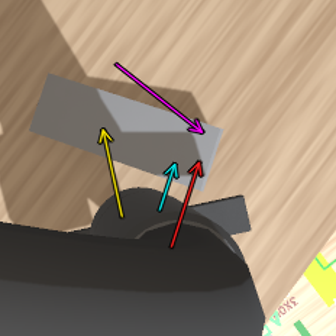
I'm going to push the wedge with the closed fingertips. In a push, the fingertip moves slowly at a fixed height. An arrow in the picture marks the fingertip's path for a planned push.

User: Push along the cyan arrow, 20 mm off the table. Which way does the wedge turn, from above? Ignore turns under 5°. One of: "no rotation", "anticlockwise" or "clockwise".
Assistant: anticlockwise
